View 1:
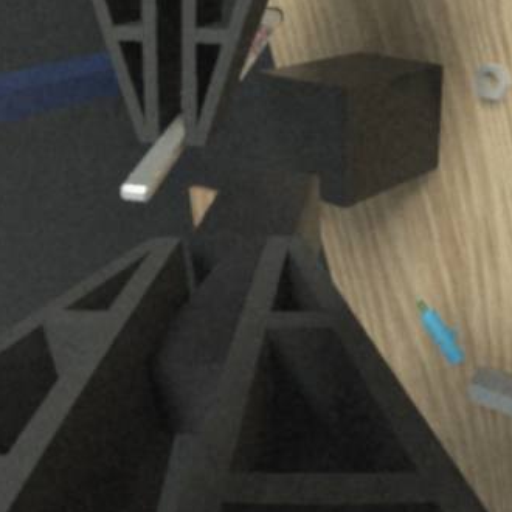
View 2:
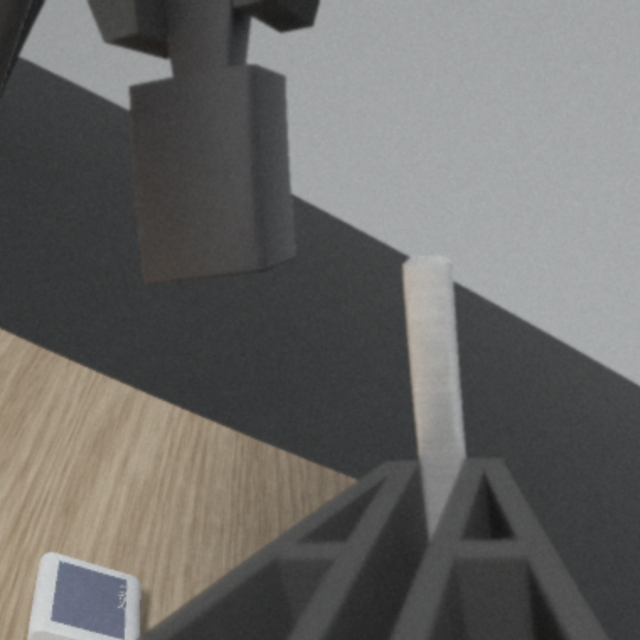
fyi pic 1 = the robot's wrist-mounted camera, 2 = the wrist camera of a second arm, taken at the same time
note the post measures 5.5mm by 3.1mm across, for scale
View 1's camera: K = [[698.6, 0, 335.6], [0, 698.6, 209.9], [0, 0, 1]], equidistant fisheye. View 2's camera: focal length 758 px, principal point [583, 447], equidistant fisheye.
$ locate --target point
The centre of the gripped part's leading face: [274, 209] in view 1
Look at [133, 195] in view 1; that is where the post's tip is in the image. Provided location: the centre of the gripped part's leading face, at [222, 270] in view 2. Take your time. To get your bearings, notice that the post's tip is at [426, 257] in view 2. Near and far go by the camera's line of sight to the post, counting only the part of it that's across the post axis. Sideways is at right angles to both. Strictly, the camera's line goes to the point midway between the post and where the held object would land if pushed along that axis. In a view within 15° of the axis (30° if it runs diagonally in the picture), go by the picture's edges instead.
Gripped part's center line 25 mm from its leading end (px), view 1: [245, 281]
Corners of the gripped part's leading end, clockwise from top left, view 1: [225, 173], [318, 172], [322, 245], [233, 244]
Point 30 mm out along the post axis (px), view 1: [70, 285]
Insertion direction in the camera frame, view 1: [0.08, -0.46, 0.88]
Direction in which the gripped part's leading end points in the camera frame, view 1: [0.09, -0.42, 0.90]
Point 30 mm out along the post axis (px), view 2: [416, 5]
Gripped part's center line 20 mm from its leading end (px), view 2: [210, 111]
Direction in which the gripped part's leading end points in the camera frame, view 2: [0.02, 0.93, 0.35]
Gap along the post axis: 0.7 mm
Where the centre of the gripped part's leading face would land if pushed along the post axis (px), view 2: [222, 275]
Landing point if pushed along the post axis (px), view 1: [275, 208]
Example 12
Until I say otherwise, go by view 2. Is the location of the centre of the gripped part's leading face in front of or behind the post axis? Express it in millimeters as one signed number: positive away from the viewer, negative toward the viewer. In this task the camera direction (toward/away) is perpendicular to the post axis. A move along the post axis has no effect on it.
9.3
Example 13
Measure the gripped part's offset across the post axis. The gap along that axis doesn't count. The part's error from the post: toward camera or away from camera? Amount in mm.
Away from camera, 9.3 mm.
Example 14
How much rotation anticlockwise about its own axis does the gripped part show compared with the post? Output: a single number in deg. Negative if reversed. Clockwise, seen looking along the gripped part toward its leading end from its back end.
7.6
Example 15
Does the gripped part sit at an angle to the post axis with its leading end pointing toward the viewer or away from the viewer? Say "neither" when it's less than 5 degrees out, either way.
neither
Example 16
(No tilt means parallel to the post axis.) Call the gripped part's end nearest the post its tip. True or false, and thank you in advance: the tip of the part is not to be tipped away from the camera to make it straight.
True
